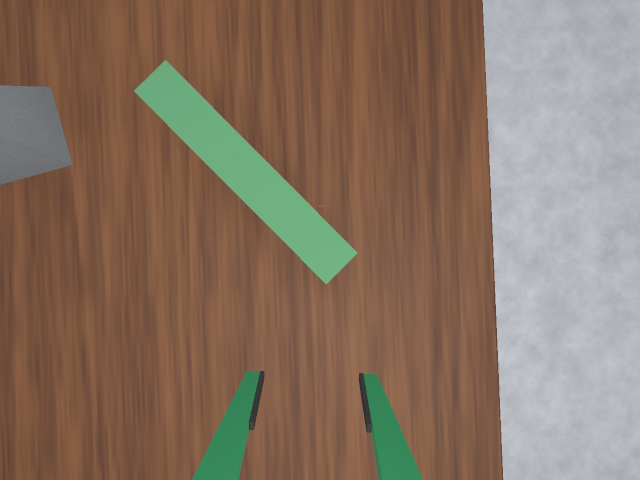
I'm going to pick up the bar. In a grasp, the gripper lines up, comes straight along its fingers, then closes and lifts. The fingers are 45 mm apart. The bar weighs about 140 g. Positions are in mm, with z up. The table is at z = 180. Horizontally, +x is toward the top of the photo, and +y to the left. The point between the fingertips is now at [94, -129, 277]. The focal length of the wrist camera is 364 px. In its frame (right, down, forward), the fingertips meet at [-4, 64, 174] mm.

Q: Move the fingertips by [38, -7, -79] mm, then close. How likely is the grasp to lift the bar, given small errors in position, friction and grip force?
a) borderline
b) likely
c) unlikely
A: c

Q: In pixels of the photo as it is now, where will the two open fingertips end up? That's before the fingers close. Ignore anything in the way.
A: [290, 278] and [354, 280]

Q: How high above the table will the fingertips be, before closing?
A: 19 mm

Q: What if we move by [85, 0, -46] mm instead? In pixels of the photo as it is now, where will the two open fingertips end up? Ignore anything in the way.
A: [275, 206] and [349, 208]

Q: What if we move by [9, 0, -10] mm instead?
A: [267, 348] and [356, 350]

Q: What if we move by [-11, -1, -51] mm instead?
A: [277, 362] and [350, 364]

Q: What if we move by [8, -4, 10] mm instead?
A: [271, 363] and [370, 365]
